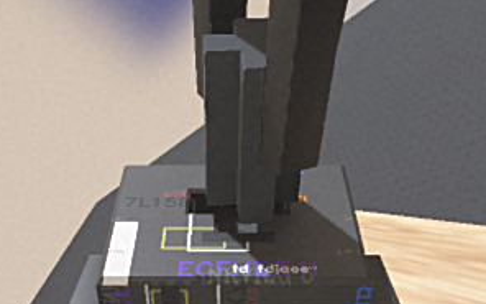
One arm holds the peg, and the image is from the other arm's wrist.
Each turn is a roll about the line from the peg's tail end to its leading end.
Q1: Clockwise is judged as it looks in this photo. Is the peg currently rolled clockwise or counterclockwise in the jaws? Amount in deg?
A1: Clockwise, 21 deg
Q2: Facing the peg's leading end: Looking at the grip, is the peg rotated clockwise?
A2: No
